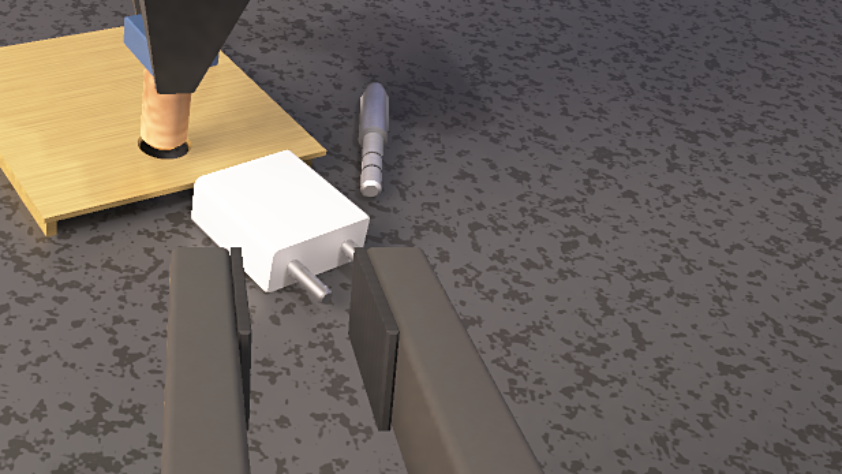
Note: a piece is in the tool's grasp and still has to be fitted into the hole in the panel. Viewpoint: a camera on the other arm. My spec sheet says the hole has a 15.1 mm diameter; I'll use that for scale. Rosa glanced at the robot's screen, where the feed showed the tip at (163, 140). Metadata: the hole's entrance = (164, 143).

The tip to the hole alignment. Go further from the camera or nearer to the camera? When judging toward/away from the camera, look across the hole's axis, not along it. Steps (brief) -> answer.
Tip at (163, 140), hole at (164, 143)
Gap along the axis ≈ 5.0 mm
Pushed straight in, it lands at (162, 154)
Its miss has a component of 10.3 px nearer to the camera
Scale that way ≈ 1.81 px/mm
Offset = 10.3 / 1.81 = 5.7 mm
=> Further
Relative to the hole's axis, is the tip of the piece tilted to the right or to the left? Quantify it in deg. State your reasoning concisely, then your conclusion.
Tip at (163, 140)
10 mm back along its center line: (165, 111)
If it were straight, that would be at (165, 111)
The difference has a component of 0.3 px to the right
At about 3.41 px/mm, that's 0.3 / 3.41 = 0.1 mm
Its tail end leans asin(0.1 / 10) = 1° that way, so its tip points to the left
=> 1° left
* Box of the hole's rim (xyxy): [140, 130, 188, 157]
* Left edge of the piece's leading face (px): (146, 138)
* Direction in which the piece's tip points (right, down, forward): [-0.08, 0.72, 0.68]
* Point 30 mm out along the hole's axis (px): (170, 55)
